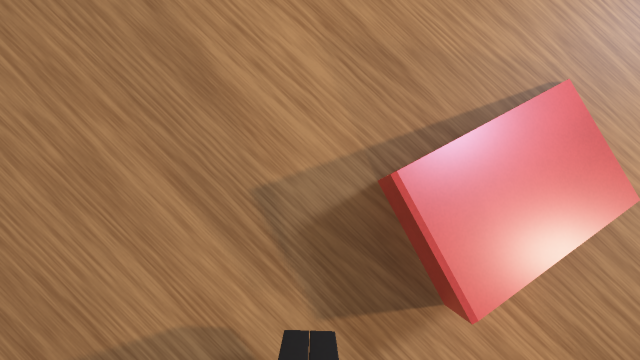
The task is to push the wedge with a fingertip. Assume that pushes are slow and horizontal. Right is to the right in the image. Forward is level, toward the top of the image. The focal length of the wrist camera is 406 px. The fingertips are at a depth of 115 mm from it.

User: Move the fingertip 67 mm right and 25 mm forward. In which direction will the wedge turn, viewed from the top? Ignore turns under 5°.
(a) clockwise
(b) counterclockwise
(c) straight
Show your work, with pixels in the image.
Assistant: The push goes from (308, 352) to (539, 263).
In the image, it goes mostly right.
The center of mass is at (491, 203). Projected to the push's height, it's at (500, 202).
The push's line passes below the center of mass.
Pushing right, below the center of mass, turns it counterclockwise.
Answer: b
